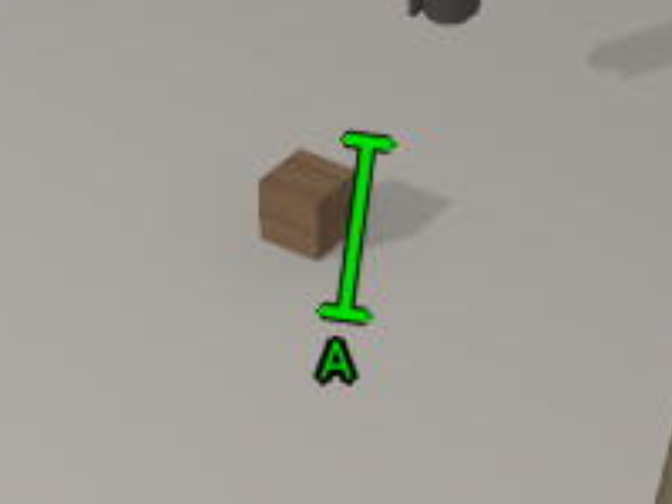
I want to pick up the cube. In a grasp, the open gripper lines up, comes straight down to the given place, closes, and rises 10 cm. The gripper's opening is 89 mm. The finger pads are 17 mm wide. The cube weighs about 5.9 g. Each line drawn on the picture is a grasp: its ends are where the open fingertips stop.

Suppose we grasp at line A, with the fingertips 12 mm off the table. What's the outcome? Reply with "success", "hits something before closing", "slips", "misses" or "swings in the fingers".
slips
